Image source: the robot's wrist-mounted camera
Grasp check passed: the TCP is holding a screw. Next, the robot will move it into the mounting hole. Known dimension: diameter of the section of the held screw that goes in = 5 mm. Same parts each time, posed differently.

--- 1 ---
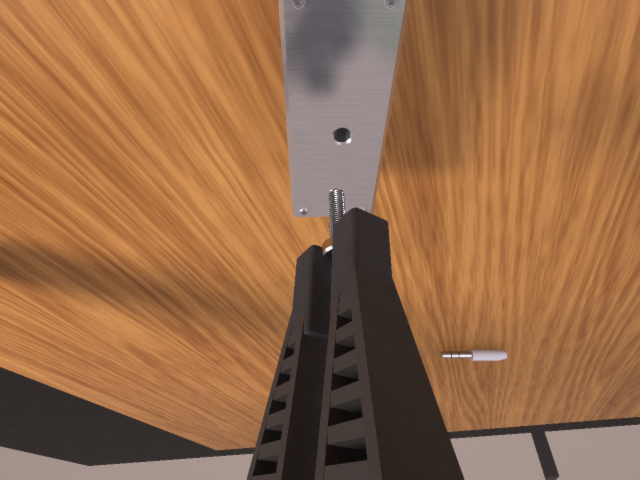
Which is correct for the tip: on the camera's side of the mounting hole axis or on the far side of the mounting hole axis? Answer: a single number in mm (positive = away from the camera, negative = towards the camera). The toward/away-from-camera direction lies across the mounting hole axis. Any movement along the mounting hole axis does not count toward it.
-1.1

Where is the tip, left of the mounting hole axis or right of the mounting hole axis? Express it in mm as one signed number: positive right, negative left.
-3.1

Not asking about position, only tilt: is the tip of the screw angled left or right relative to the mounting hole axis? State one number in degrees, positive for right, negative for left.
0
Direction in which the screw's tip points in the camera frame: [-0.01, -0.79, 0.62]
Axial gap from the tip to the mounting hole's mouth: 29.4 mm

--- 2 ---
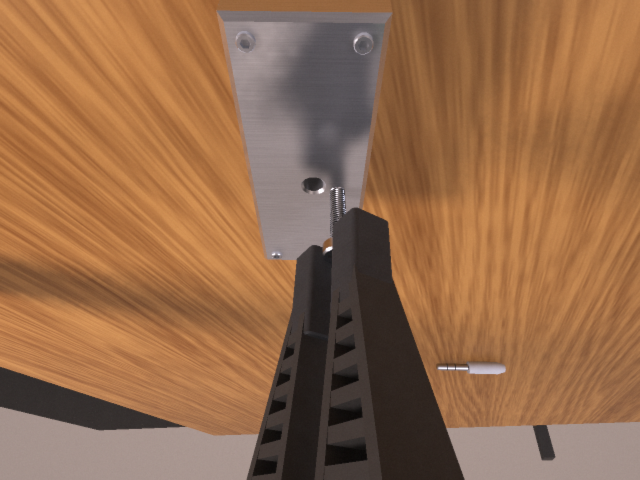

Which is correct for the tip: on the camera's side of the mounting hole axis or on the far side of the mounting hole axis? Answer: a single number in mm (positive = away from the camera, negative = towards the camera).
2.4

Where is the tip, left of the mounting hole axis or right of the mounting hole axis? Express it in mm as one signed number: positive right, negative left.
7.4

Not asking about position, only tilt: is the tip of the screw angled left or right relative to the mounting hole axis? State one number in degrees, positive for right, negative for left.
-1
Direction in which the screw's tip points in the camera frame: [0.01, -0.80, 0.59]
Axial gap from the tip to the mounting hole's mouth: 0.2 mm

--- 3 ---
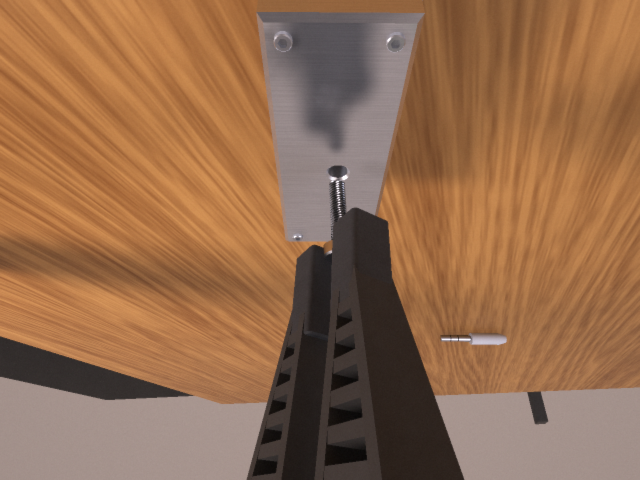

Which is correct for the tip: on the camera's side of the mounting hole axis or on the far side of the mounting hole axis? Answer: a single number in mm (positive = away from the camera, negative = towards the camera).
-4.2

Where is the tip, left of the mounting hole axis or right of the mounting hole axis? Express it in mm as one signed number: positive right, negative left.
-0.3

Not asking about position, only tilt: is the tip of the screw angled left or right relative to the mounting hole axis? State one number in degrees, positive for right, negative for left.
-2
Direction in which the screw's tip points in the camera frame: [-0.02, -0.90, 0.43]
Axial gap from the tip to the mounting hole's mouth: 7.6 mm
